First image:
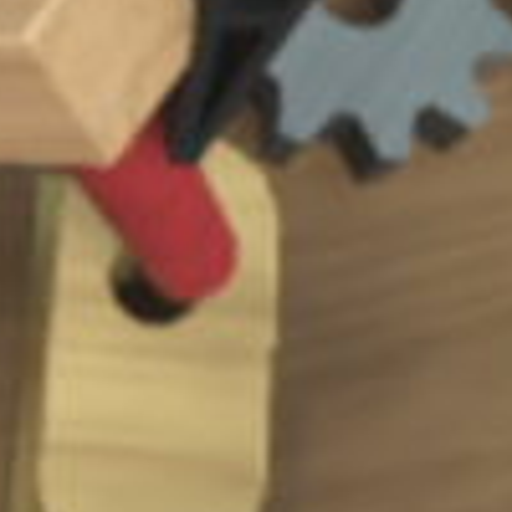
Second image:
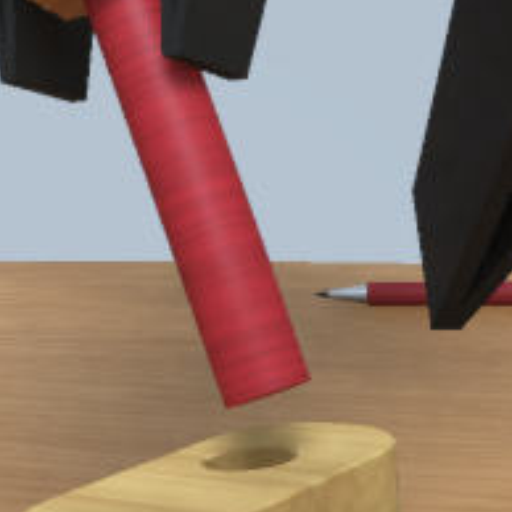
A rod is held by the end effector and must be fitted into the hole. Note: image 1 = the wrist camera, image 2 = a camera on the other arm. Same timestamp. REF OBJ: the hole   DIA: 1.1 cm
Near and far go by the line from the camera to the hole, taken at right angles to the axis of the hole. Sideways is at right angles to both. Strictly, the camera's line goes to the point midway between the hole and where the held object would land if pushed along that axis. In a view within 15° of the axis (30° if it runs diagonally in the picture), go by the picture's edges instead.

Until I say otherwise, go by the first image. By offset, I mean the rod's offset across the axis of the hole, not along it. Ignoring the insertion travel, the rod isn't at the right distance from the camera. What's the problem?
It's too far from the camera.
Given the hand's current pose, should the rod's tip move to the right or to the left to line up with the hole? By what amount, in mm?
left, 2.2 mm
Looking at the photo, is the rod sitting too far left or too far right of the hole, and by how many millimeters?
Too far right, 2.2 mm
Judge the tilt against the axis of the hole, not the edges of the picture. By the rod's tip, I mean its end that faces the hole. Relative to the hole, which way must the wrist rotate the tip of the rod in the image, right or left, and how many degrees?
Left, 18 degrees
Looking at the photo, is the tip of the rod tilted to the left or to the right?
To the right.
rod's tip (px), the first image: x=190, y=254
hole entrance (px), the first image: x=156, y=277
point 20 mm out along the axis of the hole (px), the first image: x=179, y=231
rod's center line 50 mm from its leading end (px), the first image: x=66, y=58
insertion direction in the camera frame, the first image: [-0.01, 0.24, 0.97]
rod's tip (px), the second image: x=268, y=394
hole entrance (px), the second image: x=249, y=457
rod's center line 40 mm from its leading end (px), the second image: x=158, y=80
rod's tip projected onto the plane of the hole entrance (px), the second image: x=274, y=457
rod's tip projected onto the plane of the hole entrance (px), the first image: x=181, y=270
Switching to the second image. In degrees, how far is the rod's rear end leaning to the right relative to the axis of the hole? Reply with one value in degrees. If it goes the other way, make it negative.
-13
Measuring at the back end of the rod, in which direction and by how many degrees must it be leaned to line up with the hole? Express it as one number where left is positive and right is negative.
-13°
